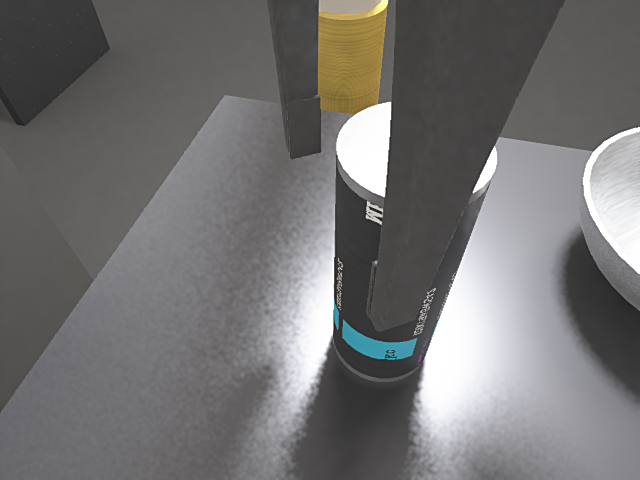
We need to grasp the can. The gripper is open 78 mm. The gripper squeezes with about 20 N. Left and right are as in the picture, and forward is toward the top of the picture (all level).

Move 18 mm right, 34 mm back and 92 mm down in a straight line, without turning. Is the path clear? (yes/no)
no
